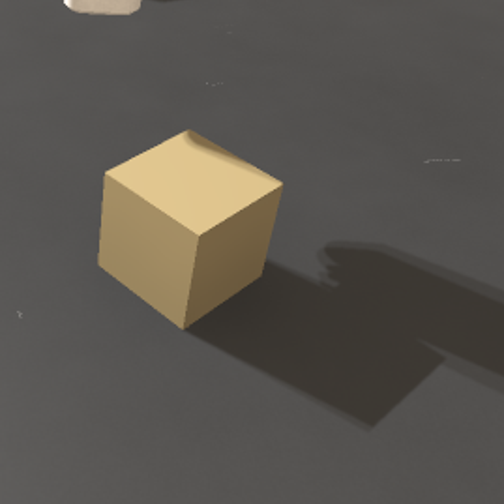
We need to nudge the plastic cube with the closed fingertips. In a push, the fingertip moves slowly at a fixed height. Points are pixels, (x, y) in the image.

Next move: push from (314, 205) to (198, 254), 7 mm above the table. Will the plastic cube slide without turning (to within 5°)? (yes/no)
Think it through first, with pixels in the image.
In the image, it goes mostly left.
The center of mass is at (186, 226). Projected to the push's height, it's at (182, 247).
The push's line passes below the center of mass.
Pushing left, below the center of mass, turns it clockwise.
Answer: no
